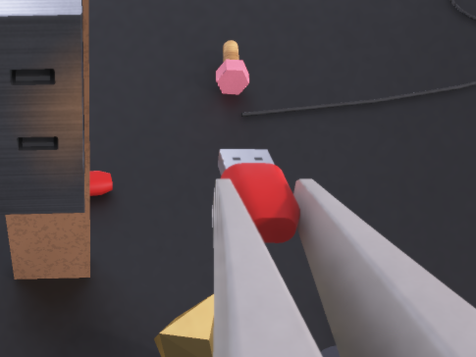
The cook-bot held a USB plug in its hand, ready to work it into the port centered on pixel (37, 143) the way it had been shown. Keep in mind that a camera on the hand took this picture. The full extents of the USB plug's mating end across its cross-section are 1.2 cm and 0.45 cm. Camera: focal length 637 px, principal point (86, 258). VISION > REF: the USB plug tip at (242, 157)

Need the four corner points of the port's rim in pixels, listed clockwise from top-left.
(16, 137), (58, 136), (58, 149), (18, 150)
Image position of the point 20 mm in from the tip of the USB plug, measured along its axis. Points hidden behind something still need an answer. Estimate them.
(257, 195)
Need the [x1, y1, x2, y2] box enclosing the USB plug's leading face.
[217, 148, 267, 165]
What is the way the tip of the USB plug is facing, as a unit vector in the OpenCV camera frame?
[0.03, -0.57, 0.82]
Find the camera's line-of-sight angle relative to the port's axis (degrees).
37
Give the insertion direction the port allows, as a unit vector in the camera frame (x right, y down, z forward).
[-0.02, -0.73, 0.68]
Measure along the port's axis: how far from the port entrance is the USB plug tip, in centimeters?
3.1 cm
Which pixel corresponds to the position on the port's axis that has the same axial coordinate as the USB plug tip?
(34, 213)
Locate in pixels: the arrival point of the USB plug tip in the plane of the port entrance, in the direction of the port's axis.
(221, 89)
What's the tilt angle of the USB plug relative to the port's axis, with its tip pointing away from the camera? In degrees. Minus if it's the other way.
13
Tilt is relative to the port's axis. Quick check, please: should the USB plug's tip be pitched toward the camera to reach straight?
Yes
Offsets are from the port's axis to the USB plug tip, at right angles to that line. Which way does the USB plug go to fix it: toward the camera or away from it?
Away from the camera, 11 mm.
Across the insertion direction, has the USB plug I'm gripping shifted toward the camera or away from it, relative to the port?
It has shifted toward the camera.
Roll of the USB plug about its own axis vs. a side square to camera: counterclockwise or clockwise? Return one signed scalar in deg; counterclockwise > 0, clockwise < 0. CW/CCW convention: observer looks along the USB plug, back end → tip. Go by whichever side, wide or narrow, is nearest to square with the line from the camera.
-26
